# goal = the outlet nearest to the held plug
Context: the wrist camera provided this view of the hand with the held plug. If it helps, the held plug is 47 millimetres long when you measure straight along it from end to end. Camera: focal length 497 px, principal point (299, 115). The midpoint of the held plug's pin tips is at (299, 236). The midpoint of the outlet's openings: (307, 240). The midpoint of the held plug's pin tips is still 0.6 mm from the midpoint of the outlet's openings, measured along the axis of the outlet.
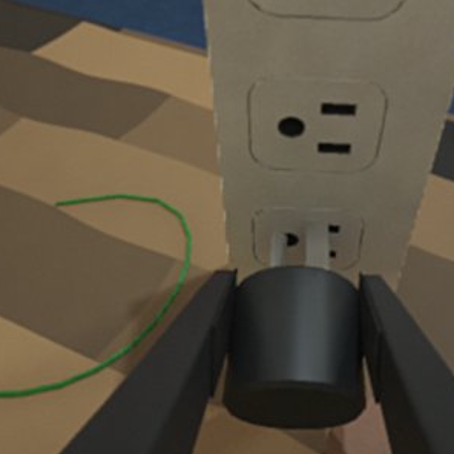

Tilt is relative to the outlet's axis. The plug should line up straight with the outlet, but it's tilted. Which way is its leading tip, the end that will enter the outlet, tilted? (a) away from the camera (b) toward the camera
b
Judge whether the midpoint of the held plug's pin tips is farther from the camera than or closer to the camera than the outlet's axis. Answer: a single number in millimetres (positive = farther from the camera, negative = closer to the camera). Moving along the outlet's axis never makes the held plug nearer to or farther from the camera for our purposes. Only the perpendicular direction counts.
-3.0
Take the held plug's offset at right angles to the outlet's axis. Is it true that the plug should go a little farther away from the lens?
Yes
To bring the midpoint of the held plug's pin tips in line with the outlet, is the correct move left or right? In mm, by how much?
2.4 mm right
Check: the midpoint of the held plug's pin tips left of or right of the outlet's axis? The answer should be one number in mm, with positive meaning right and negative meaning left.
-2.4
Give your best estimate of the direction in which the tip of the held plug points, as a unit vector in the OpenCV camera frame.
[0.03, -0.68, 0.73]
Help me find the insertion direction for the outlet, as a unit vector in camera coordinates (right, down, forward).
[0.03, -0.64, 0.77]
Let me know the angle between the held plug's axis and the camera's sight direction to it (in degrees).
57
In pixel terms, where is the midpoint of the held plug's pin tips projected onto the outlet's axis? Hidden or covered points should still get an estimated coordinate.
(306, 242)
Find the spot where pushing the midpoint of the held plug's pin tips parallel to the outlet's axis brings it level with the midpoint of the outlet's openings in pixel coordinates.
(299, 234)
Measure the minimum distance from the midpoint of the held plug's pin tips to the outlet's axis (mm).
3.9
